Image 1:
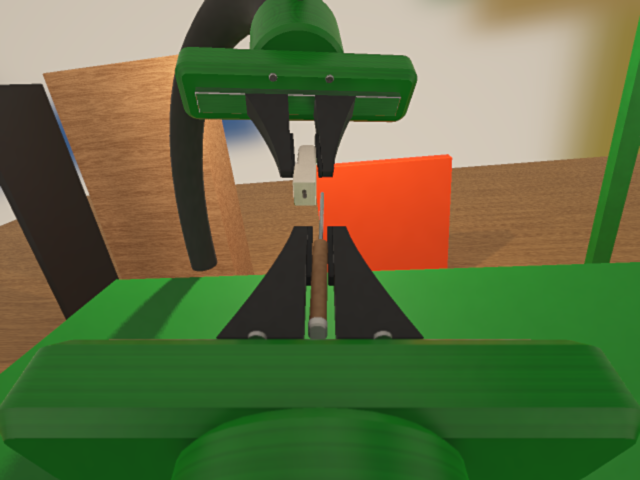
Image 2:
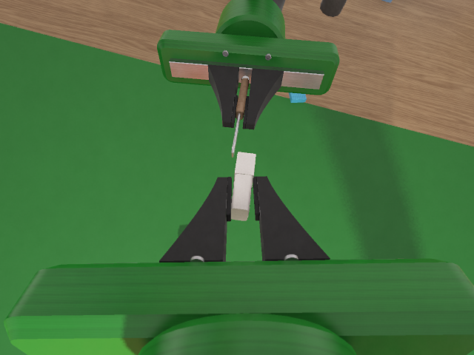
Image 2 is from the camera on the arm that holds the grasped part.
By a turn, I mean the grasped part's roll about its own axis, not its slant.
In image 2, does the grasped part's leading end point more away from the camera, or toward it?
away
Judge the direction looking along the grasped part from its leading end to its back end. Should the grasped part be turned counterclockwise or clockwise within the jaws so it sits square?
clockwise
